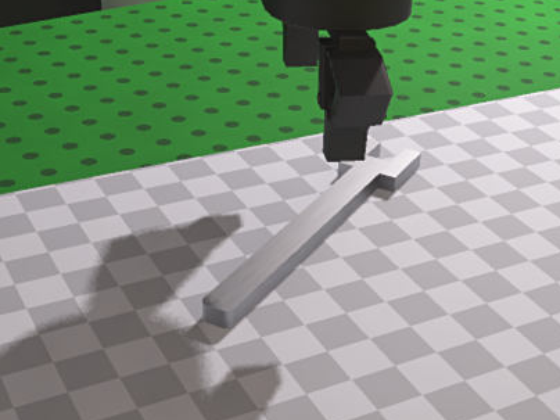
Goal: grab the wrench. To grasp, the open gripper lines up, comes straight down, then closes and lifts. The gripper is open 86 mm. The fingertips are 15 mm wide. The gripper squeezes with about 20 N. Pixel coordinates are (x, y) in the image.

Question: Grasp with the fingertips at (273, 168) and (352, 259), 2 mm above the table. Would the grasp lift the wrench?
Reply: Yes
